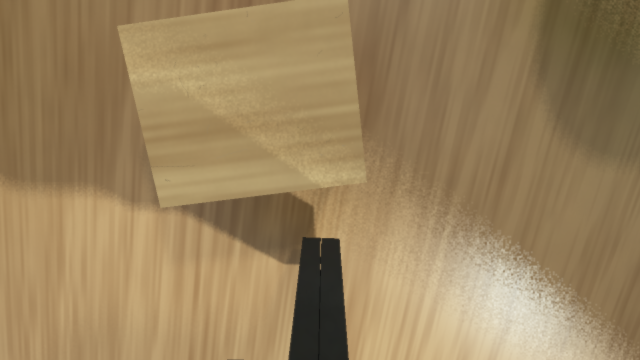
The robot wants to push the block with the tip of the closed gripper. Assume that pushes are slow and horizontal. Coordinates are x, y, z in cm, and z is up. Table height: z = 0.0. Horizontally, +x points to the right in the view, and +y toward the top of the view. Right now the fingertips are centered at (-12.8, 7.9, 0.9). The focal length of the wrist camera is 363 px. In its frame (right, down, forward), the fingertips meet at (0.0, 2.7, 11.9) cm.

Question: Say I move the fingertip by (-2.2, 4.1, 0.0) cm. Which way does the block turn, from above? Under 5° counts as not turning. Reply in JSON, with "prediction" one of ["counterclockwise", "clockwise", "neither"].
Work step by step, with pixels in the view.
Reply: The push goes from (320, 262) to (247, 138).
In the view, it goes mostly up.
The center of mass is at (264, 104). Projected to the push's height, it's at (271, 103).
The push's line passes left of the center of mass.
Pushing up, left of the center of mass, turns it clockwise.
Answer: {"prediction": "clockwise"}
